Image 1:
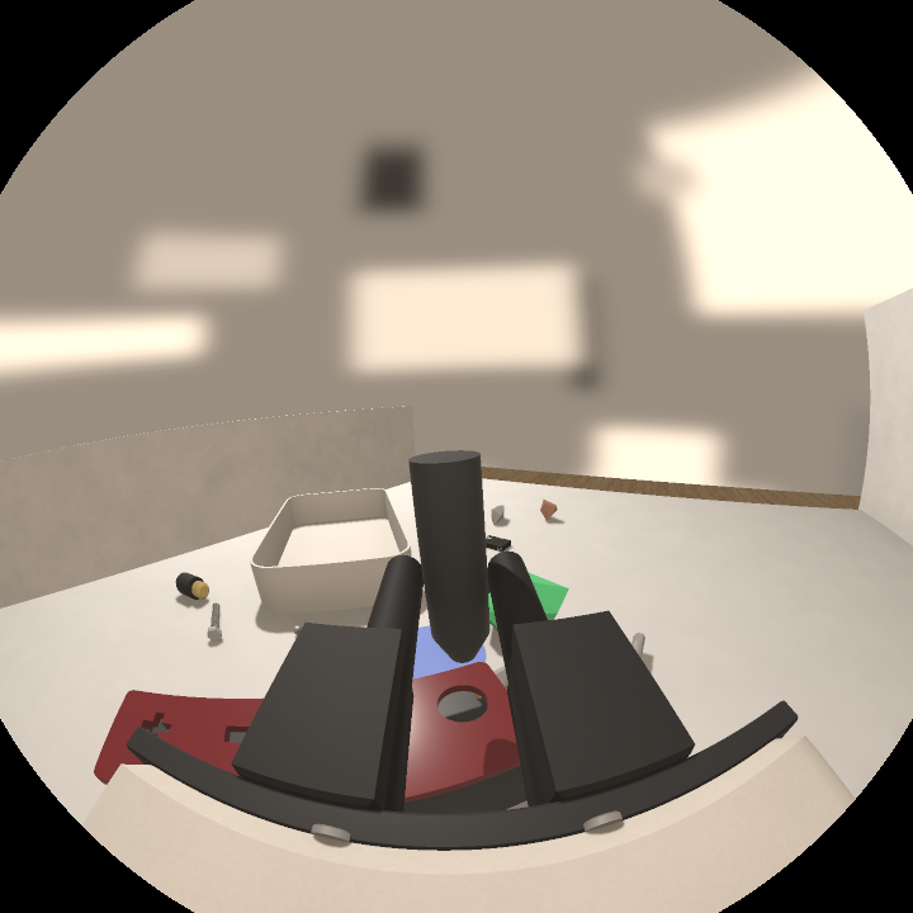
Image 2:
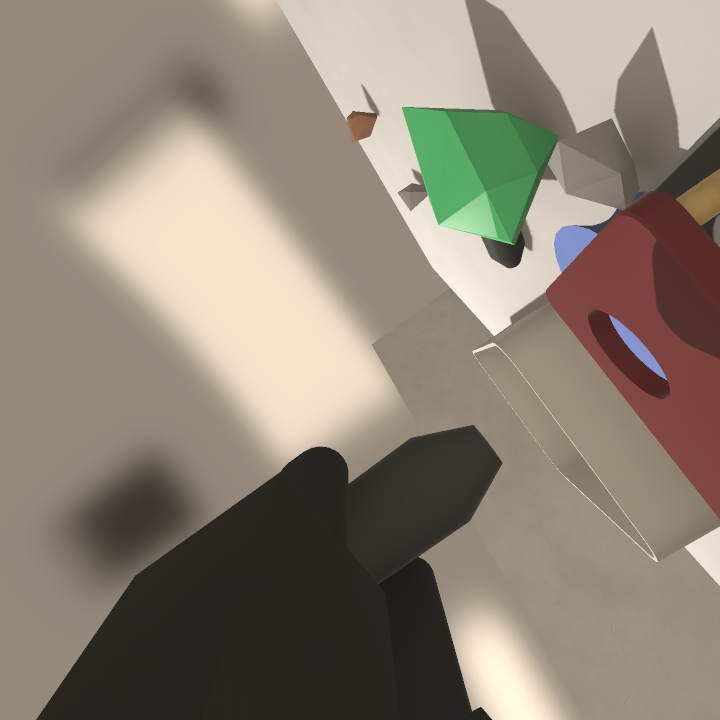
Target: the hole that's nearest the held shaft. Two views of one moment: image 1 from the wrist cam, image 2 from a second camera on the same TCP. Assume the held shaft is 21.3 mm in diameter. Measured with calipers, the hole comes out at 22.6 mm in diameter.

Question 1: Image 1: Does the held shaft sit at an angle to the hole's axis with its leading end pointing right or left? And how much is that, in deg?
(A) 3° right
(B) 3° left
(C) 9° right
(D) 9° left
A

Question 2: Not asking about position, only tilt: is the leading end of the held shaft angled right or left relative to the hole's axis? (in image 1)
Right

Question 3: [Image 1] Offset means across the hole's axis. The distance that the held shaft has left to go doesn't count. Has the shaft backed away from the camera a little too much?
No

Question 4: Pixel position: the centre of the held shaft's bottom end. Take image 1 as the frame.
(463, 654)

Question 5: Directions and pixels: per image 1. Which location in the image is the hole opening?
(462, 702)

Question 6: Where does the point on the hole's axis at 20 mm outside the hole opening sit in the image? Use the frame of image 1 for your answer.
(461, 675)

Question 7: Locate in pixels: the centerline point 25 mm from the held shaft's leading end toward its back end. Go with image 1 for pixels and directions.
(458, 603)

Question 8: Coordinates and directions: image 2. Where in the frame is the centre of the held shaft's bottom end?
(487, 443)

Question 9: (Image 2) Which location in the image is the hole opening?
(626, 354)

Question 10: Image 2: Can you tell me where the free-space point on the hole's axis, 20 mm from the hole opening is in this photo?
(542, 408)

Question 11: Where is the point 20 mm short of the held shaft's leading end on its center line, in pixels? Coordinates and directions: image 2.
(413, 496)

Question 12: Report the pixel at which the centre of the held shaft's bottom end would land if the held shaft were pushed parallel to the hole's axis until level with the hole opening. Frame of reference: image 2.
(627, 352)

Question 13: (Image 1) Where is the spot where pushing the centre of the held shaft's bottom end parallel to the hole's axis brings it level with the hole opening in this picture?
(464, 705)

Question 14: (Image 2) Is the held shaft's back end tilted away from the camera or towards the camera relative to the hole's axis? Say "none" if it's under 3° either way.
none

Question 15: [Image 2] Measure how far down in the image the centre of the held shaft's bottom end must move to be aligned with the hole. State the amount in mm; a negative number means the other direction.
0.1
